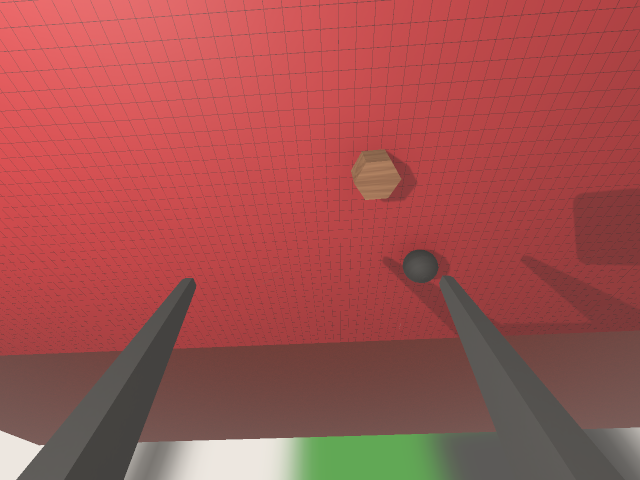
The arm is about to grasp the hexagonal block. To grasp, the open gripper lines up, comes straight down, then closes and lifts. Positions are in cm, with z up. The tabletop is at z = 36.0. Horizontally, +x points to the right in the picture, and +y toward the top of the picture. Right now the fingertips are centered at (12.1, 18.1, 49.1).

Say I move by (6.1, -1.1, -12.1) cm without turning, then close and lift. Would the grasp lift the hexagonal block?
Yes

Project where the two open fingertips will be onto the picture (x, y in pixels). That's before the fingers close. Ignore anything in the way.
(327, 178) and (455, 177)
